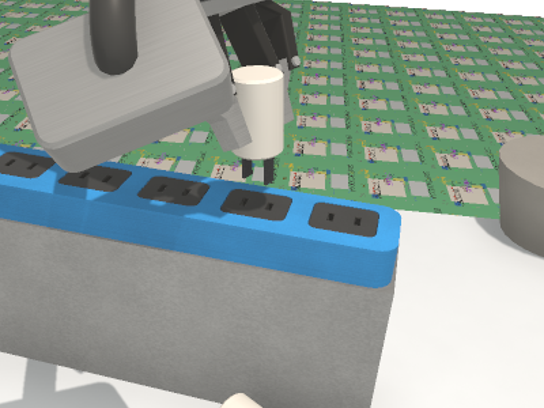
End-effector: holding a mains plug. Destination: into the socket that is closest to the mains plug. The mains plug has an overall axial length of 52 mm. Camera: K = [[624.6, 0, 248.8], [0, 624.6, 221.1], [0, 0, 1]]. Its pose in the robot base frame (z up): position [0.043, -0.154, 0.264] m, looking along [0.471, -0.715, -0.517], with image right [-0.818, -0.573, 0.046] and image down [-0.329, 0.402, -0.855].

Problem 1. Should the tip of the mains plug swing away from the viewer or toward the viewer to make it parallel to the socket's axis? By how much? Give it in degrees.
1° away
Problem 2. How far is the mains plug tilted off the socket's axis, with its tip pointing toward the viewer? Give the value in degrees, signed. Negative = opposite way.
1
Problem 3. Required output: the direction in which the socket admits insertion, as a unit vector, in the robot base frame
[0.00, 0.00, -1.00]
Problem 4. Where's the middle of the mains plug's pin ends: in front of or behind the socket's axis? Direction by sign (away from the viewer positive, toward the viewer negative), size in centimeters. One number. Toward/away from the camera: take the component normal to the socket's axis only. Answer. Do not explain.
0.0
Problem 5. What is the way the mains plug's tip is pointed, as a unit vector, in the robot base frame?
[-0.07, -0.03, -1.00]
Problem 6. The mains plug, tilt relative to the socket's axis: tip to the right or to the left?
right
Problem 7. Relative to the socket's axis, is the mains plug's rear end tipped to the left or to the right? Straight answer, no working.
left
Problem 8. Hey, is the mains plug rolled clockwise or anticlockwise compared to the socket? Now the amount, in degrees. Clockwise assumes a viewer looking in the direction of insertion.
22° clockwise
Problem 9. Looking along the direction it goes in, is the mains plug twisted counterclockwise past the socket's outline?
No.
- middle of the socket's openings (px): x=256, y=204
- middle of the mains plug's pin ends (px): x=258, y=179
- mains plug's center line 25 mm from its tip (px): x=257, y=130
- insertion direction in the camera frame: [-0.05, 0.85, 0.52]
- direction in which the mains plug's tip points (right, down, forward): [0.03, 0.86, 0.50]
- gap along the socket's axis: 1.3 cm
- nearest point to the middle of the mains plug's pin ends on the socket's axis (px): x=258, y=179
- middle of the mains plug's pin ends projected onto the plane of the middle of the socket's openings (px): x=256, y=203
